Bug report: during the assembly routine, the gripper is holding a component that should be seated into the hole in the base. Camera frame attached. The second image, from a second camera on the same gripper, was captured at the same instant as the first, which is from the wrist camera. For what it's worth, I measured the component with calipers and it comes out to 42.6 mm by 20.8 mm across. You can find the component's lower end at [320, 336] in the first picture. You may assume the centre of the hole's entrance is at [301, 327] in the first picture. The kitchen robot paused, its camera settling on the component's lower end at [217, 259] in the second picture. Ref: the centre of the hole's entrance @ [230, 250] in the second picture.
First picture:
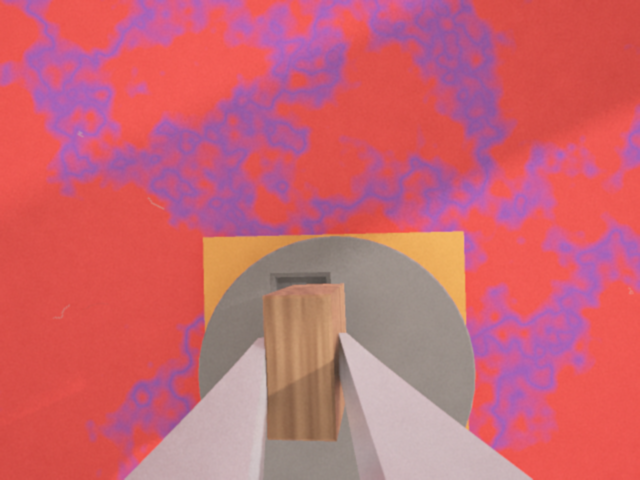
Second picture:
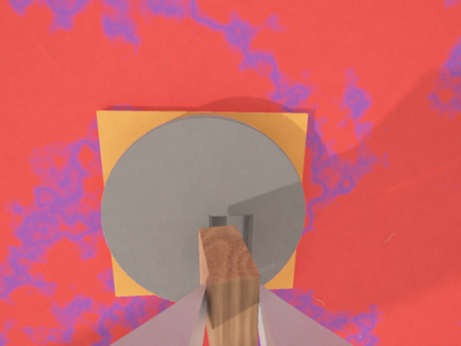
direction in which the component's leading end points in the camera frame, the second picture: [-0.21, -0.29, 0.93]
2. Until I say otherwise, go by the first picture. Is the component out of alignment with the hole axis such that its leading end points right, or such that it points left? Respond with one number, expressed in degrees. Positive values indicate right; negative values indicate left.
7
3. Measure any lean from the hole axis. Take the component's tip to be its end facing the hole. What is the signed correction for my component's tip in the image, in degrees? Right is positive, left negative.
-7°
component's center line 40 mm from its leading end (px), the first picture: [303, 361]
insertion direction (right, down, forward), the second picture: [-0.10, -0.27, 0.96]
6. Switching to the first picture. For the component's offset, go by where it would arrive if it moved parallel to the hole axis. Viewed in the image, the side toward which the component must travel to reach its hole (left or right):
Left
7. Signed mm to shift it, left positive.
8.8 mm
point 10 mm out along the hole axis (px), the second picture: [232, 259]
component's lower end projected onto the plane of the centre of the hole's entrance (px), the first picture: [321, 330]
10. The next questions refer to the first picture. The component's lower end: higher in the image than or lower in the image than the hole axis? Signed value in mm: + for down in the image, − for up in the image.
1.1
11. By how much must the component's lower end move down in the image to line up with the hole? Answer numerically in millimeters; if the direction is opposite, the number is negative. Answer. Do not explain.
-1.1
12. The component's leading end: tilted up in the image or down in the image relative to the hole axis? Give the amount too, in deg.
down, 1 degree
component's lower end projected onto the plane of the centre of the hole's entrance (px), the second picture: [216, 248]
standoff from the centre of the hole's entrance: 11.4 mm
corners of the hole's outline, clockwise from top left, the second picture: [212, 217], [249, 216], [247, 280], [212, 282]
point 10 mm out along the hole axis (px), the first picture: [299, 332]
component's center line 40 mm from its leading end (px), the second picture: [232, 308]
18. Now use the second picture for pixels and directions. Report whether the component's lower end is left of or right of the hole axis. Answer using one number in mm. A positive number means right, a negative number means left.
-8.5
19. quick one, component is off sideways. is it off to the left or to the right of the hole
to the left
